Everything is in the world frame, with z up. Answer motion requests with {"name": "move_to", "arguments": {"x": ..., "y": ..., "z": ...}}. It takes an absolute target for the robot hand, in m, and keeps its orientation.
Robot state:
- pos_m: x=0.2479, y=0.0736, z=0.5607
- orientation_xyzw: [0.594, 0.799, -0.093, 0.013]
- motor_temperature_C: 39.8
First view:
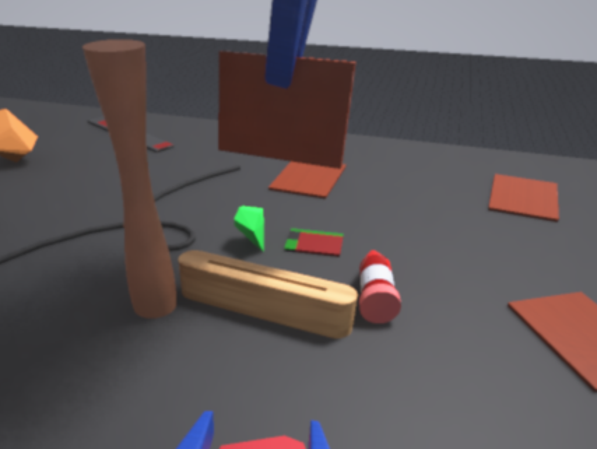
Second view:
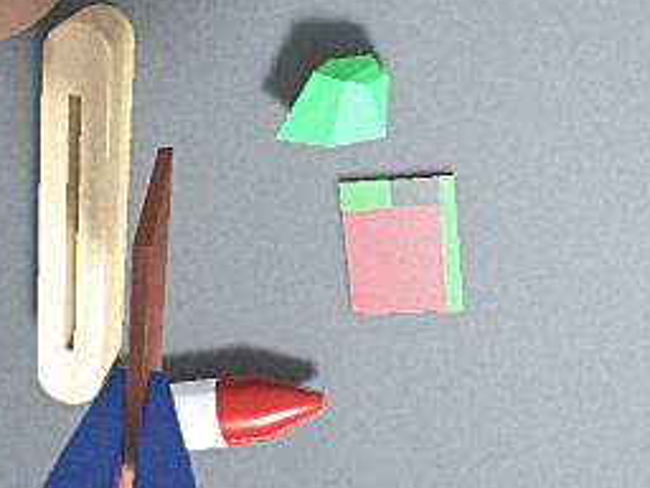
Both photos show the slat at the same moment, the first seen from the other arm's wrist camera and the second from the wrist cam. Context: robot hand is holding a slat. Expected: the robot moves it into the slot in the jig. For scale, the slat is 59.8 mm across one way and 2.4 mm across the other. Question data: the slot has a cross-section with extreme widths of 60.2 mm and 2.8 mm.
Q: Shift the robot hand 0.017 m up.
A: {"name": "move_to", "arguments": {"x": 0.2479, "y": 0.0736, "z": 0.5777}}
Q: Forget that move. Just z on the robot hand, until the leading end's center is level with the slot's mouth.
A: {"name": "move_to", "arguments": {"x": 0.2479, "y": 0.0736, "z": 0.5163}}
